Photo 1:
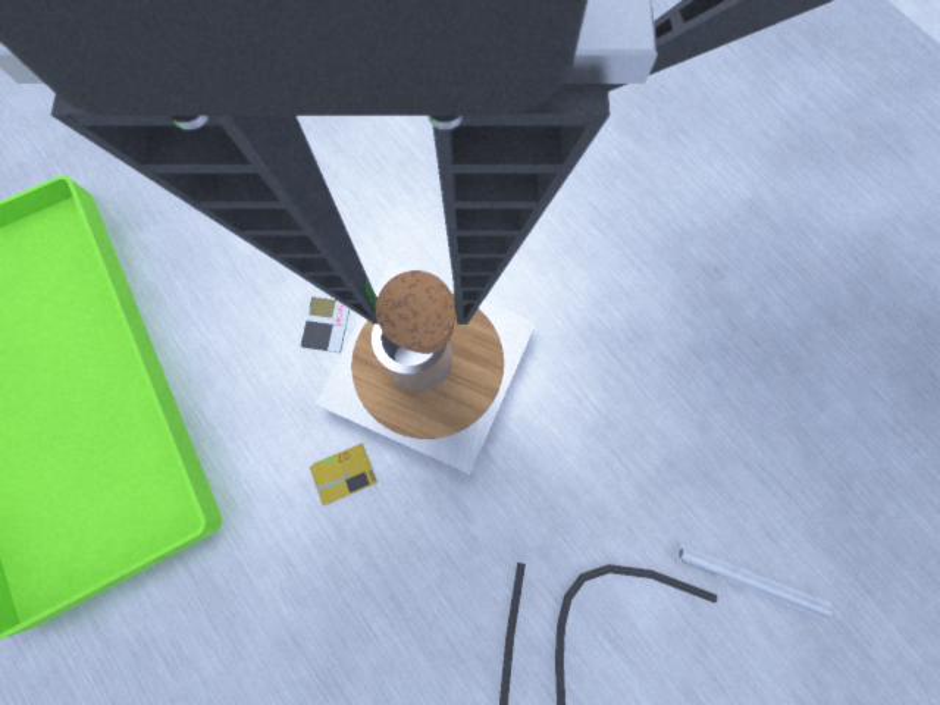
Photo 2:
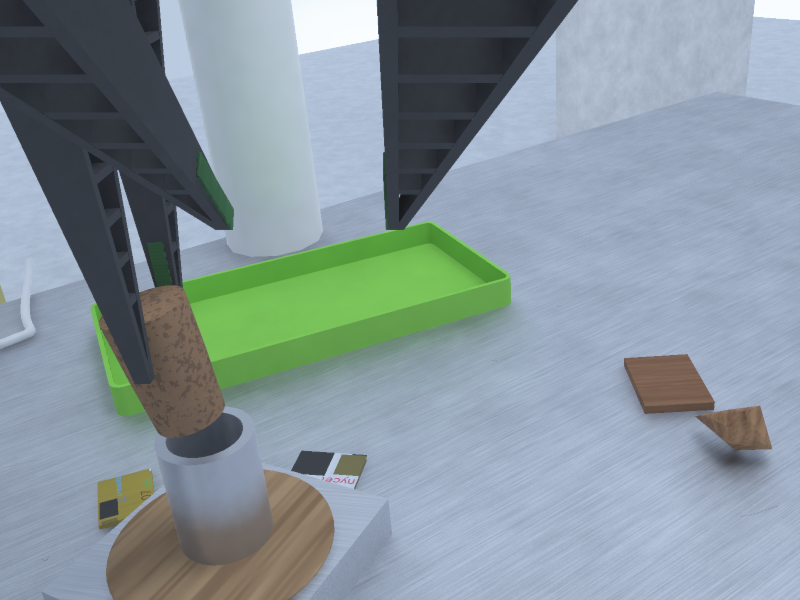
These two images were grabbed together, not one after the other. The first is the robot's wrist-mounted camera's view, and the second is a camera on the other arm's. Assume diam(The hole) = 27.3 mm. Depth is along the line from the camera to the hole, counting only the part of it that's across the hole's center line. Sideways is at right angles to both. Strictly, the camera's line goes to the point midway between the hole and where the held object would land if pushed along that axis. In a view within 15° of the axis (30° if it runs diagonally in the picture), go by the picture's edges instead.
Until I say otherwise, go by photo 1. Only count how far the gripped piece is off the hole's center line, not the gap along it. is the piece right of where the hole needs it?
yes
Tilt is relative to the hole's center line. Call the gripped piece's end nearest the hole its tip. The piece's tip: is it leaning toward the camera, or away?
away
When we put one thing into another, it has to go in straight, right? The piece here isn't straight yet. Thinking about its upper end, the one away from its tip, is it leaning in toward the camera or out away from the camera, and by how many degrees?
In toward the camera, 9 degrees.
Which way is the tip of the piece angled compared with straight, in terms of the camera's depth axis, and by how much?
Away from the camera, 9°
